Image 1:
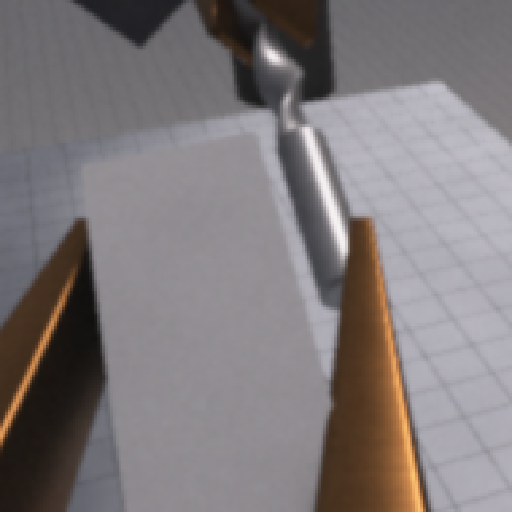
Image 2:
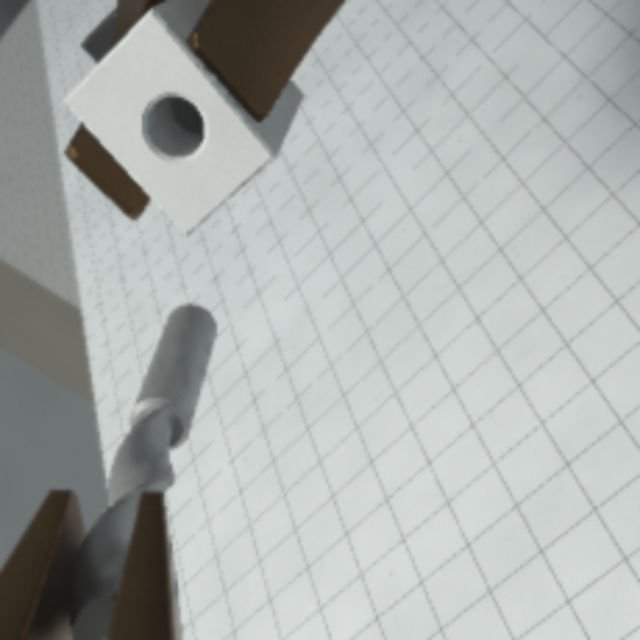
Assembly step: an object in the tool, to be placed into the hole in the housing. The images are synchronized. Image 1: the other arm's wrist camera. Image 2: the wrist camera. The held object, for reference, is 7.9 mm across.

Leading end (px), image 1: (349, 296)
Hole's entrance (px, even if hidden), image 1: (183, 223)
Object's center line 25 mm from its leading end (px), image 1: (309, 172)
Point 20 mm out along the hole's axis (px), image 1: (159, 105)
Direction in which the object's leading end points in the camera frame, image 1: [0.31, 0.72, -0.63]
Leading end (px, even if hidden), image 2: (192, 325)
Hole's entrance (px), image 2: (175, 128)
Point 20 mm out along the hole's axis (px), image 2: (145, 161)
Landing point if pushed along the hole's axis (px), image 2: (192, 325)
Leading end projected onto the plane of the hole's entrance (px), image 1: (349, 298)
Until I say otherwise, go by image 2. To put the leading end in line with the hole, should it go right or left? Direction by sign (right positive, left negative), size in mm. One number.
-0.4
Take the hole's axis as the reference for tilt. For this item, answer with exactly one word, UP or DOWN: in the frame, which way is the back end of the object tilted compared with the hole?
DOWN
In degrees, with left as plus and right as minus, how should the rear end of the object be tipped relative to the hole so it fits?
+2°
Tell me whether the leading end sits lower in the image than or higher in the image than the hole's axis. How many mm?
29.0 mm lower
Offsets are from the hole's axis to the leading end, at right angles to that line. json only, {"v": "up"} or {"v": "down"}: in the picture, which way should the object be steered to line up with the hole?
{"v": "up"}
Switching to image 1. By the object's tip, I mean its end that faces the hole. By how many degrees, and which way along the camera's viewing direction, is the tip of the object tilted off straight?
3° toward the camera
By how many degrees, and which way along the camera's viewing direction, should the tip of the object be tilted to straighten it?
3° away from the camera
